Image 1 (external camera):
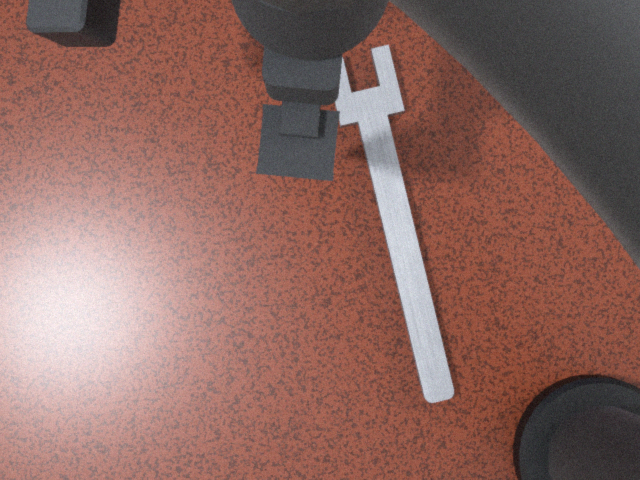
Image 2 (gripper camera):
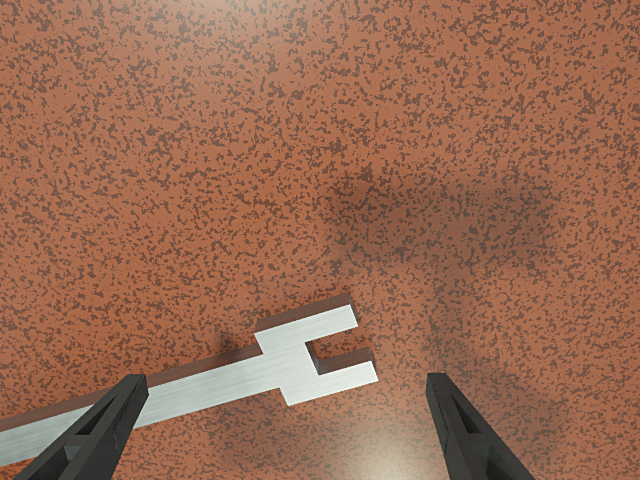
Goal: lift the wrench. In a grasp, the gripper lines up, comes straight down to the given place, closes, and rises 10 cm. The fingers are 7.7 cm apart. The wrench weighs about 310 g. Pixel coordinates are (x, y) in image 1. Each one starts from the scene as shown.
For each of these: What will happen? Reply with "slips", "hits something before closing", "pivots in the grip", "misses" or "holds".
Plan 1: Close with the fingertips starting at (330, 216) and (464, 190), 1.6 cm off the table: misses
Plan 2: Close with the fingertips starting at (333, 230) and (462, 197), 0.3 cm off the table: holds
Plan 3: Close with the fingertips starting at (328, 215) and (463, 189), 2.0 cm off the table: misses
